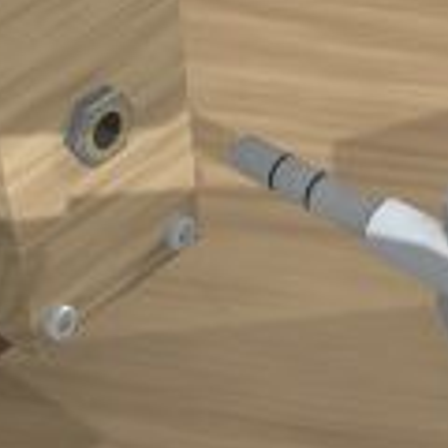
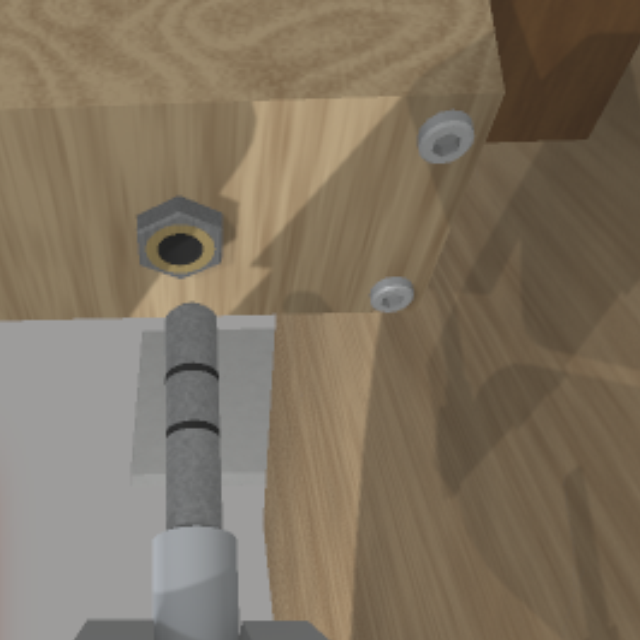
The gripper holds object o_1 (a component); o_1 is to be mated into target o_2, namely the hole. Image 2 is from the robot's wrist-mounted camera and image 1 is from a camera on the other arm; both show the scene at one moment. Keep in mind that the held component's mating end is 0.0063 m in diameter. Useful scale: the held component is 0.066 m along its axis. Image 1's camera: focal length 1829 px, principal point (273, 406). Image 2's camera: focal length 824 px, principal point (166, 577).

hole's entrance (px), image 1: (107, 130)
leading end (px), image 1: (239, 150)
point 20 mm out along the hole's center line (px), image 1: (196, 179)
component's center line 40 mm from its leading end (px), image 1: (434, 253)
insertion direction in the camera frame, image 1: [-0.75, -0.45, 0.49]
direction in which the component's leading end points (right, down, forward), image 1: [-0.74, -0.46, 0.49]
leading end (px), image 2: (190, 313)
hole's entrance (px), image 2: (180, 249)
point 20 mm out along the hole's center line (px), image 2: (181, 370)
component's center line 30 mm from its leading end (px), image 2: (194, 541)
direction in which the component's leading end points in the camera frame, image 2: [0.00, -0.95, 0.31]
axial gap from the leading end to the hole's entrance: 0.0190 m
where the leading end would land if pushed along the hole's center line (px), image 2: (189, 190)
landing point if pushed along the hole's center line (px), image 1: (155, 106)

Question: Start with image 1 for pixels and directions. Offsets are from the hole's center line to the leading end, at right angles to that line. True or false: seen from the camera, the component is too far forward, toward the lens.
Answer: False

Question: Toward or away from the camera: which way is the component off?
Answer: Away from the camera

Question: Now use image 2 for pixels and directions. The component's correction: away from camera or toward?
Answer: Away from the camera.

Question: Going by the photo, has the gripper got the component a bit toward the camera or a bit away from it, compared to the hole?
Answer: A bit toward the camera, 11.1 mm.

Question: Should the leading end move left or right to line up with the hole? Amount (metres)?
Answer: left, 0.0013 m
